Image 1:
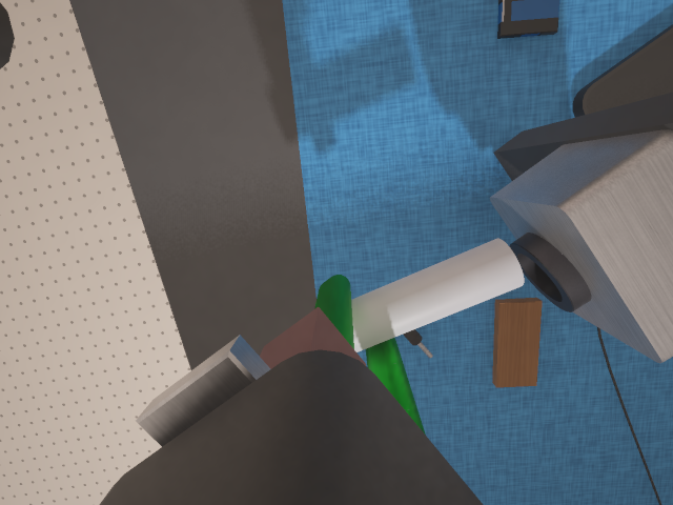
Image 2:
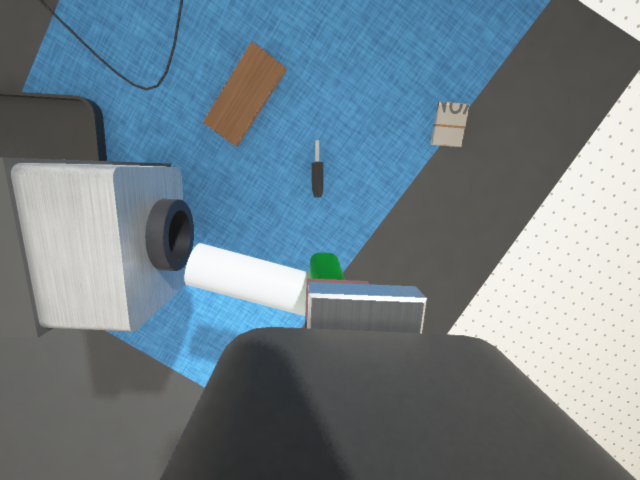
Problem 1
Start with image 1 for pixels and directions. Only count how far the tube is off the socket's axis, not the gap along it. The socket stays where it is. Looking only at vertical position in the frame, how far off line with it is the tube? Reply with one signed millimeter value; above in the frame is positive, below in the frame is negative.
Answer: +12.9 mm
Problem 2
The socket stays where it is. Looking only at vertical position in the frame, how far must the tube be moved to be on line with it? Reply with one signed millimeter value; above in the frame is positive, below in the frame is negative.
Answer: -12.9 mm
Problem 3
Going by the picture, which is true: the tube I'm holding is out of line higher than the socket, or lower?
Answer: higher
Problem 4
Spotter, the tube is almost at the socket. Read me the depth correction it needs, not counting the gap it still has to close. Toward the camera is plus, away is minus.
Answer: -9.2 mm
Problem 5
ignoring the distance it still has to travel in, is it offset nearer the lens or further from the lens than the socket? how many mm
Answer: nearer the lens, 9.2 mm
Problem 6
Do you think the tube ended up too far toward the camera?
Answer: Yes
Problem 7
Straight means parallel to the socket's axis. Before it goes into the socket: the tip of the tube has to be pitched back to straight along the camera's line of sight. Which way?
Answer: Toward the lens
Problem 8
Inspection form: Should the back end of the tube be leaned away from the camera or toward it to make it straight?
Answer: The back end should be leaned 6.6° away from the camera.
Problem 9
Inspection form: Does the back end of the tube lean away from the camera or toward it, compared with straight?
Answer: The back end leans 6.6° toward the camera.
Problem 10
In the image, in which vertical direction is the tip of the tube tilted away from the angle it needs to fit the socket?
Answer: Down
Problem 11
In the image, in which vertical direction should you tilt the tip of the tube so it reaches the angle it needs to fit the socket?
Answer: Up
